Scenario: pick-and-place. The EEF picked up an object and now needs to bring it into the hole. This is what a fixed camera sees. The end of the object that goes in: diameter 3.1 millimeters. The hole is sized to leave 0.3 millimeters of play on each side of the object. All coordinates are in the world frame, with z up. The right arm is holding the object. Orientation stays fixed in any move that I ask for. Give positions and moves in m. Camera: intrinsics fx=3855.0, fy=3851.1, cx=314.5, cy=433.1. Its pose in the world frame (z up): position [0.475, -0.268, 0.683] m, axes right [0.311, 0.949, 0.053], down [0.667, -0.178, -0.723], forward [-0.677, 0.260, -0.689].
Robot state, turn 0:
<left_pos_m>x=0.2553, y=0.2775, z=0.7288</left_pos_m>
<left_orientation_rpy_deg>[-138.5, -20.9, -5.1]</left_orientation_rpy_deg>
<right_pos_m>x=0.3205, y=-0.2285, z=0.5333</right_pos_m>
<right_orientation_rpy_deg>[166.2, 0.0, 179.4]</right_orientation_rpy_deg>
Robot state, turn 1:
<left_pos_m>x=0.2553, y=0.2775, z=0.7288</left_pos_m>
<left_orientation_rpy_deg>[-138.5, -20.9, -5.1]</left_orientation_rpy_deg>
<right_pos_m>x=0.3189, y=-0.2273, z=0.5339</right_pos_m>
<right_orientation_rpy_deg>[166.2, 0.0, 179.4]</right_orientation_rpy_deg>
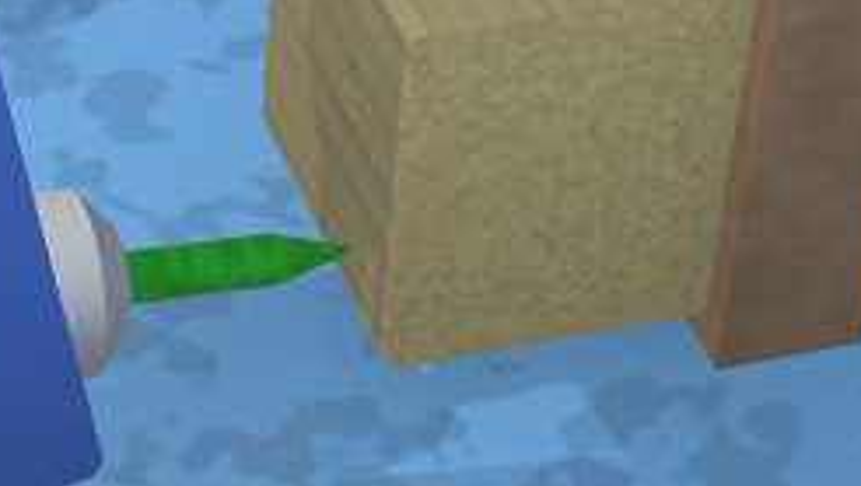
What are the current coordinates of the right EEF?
x=0.3189, y=-0.2273, z=0.5339
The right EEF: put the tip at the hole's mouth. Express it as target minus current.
x=-0.0062, y=0.0021, z=0.0063
